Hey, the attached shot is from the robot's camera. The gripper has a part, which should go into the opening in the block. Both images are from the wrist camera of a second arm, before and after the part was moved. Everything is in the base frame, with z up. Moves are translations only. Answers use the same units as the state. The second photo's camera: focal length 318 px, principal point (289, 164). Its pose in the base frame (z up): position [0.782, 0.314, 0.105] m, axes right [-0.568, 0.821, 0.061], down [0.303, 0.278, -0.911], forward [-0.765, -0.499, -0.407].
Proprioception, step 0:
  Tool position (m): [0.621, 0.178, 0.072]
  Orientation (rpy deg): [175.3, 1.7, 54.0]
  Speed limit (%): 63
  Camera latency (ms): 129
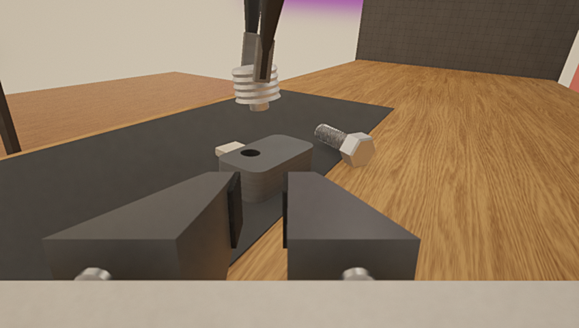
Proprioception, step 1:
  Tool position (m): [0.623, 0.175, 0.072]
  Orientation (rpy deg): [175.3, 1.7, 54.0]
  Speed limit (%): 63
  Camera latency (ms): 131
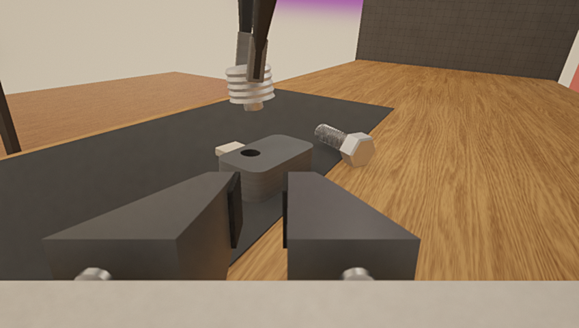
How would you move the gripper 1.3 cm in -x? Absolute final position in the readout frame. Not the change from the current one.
[0.610, 0.175, 0.072]
